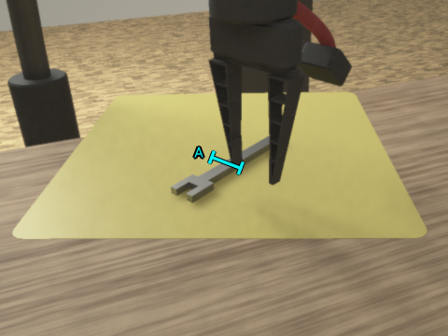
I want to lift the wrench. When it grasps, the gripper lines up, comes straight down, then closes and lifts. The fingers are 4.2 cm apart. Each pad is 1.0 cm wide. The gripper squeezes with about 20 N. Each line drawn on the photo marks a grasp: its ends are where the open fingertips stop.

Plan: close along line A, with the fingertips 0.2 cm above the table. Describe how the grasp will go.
It's held firmly, and lifts cleanly.
